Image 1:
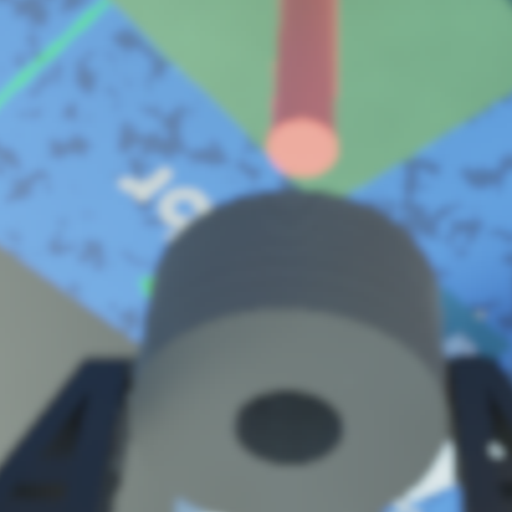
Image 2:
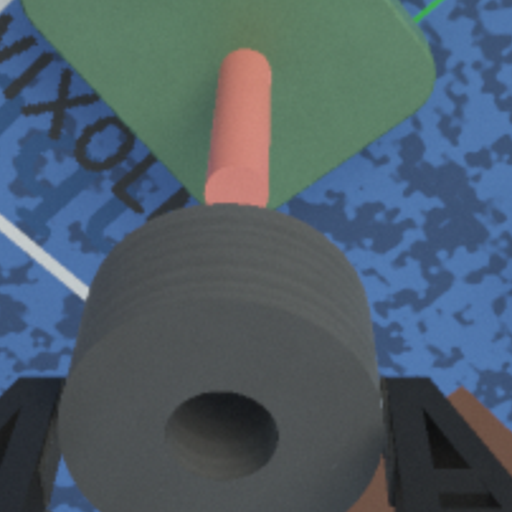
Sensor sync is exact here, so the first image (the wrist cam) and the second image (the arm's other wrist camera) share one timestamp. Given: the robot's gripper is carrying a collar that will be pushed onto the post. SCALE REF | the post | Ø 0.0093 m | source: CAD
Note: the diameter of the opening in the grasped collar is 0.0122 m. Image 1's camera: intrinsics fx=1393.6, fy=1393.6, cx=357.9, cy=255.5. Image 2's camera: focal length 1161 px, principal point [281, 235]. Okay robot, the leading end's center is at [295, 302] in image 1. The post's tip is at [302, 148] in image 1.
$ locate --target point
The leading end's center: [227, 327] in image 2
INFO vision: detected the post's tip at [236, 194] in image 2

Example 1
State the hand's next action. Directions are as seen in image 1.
It's lined up and straight, so push it straight on.
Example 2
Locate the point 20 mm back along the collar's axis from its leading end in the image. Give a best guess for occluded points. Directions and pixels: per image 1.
[288, 424]
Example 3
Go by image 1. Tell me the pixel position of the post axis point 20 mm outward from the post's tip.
[298, 239]
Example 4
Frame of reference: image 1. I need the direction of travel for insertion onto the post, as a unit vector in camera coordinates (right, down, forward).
[-0.01, -0.64, 0.77]
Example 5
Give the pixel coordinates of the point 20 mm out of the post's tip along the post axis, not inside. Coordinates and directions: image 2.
[231, 265]
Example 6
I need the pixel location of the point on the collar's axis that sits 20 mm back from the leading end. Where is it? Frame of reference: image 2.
[221, 433]
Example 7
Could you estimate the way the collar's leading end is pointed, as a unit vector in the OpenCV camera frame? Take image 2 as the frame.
[-0.01, -0.50, 0.87]
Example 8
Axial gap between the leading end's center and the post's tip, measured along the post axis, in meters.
0.0330 m
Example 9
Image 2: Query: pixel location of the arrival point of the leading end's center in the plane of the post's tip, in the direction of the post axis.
[236, 199]
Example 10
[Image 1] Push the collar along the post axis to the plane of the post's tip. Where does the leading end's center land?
[302, 142]
